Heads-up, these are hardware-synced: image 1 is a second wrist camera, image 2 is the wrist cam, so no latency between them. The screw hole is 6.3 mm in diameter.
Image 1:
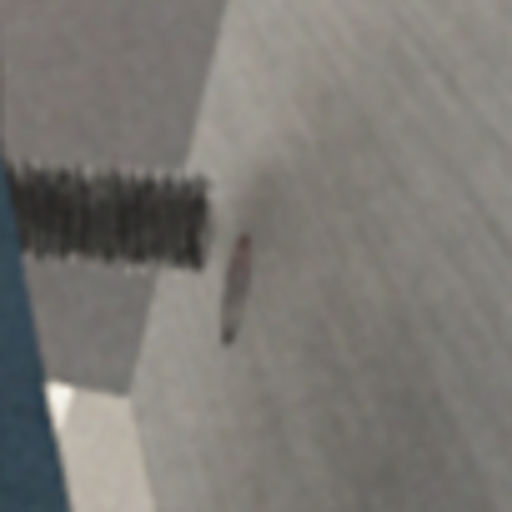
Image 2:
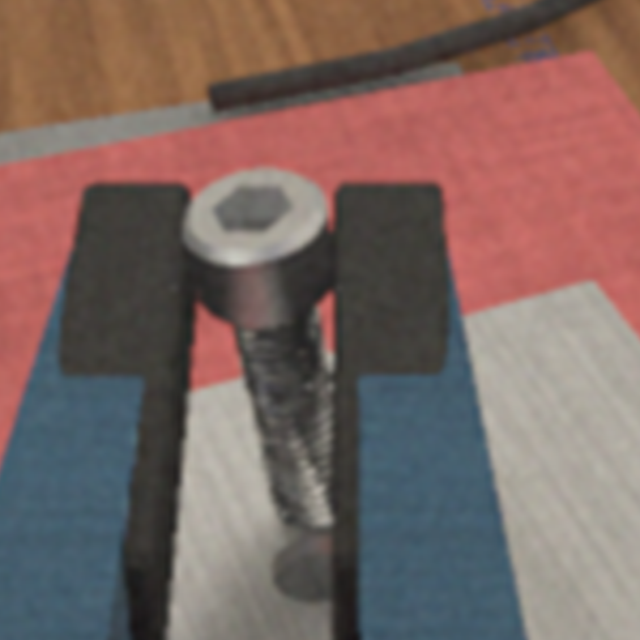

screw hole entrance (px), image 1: [235, 290]
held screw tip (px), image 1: [205, 225]
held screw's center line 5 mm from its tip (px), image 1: [115, 217]
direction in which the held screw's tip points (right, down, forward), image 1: [0.99, 0.10, 0.08]
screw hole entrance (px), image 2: [316, 568]
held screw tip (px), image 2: [313, 500]
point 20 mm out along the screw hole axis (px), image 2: [297, 339]
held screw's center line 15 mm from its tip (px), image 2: [280, 340]
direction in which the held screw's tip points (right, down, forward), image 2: [0.13, 0.83, 0.55]
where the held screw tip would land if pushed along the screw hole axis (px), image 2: [315, 515]
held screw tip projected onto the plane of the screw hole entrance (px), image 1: [230, 230]
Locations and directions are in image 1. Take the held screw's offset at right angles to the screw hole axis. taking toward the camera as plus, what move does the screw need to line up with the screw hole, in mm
+4.0 mm
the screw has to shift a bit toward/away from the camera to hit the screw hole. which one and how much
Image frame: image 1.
toward, 4.0 mm
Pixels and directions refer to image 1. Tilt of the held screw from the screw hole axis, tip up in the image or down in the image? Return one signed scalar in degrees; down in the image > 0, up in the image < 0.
-6
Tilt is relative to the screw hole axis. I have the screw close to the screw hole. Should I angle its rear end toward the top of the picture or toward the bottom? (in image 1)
Top
